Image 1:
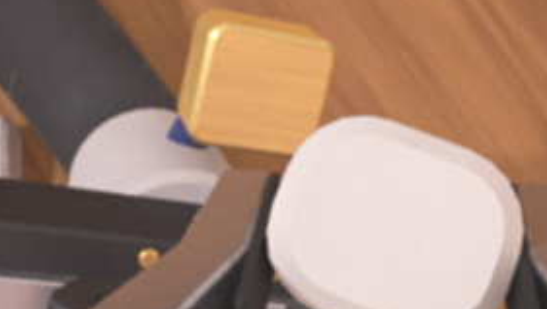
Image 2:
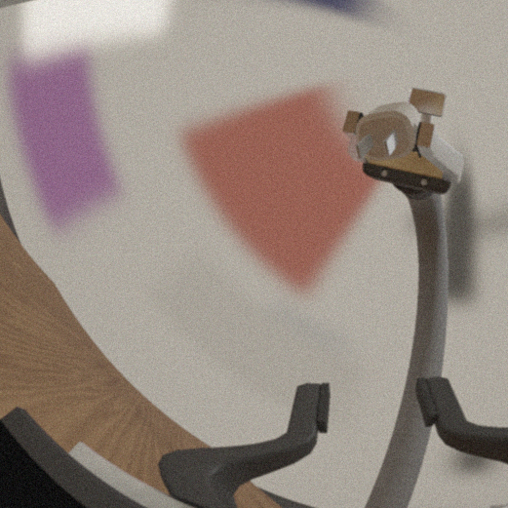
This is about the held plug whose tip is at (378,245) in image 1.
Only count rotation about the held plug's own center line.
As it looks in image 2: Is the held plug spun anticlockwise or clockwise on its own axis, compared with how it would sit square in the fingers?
anticlockwise
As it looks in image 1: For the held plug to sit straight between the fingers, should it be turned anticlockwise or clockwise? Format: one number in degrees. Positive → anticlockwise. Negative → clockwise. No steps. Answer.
+18
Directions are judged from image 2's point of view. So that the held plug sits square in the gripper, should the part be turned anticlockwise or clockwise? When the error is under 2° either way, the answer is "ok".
clockwise
